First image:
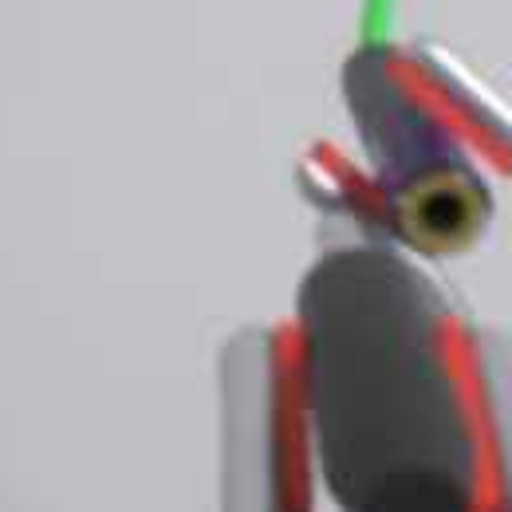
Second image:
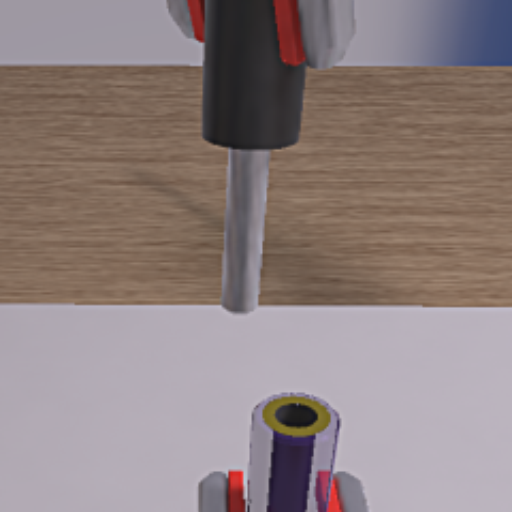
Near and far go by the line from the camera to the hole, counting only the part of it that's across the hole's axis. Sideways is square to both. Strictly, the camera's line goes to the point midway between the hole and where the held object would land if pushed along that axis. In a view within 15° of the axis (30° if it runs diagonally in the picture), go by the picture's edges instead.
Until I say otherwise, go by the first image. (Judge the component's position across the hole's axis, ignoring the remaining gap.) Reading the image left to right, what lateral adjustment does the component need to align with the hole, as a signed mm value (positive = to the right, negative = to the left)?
+9.3 mm

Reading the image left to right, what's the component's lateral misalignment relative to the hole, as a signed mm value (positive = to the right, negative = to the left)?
-9.3 mm

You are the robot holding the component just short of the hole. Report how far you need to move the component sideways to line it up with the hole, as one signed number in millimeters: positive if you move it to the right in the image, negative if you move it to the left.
+9.3 mm

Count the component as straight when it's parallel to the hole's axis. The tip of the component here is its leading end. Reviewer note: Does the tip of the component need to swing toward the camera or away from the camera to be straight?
The tip needs to swing 2° toward the camera.

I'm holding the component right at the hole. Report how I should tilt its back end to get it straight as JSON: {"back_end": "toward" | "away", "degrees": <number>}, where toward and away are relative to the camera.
{"back_end": "away", "degrees": 2}

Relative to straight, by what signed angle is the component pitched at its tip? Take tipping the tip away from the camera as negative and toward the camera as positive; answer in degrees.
-2°

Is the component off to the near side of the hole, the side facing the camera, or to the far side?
near

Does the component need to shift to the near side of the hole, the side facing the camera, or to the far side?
far

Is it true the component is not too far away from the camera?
Yes
